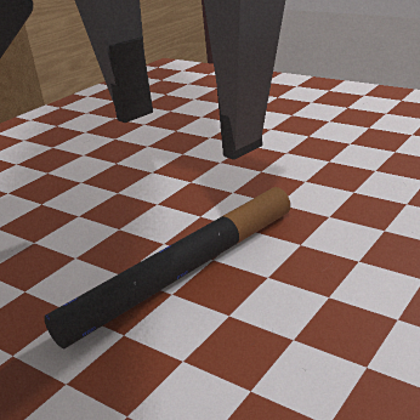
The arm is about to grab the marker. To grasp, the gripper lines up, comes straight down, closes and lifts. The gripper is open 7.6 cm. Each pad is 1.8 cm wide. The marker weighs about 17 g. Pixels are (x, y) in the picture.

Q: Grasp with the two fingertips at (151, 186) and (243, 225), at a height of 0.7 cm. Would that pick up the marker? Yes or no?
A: No
